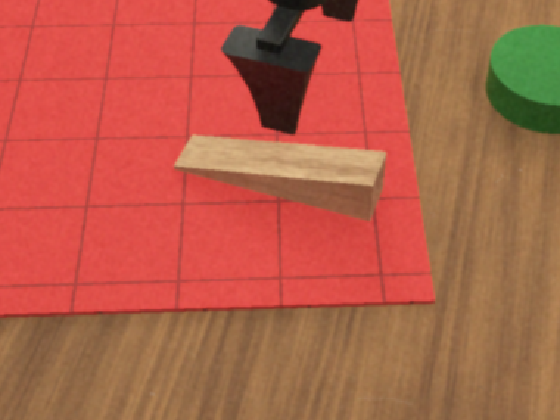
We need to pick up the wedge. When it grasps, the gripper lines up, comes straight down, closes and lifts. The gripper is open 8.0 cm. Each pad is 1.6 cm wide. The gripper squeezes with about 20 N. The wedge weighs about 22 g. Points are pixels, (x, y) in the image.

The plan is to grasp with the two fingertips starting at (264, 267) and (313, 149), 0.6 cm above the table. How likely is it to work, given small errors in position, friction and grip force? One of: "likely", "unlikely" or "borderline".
likely
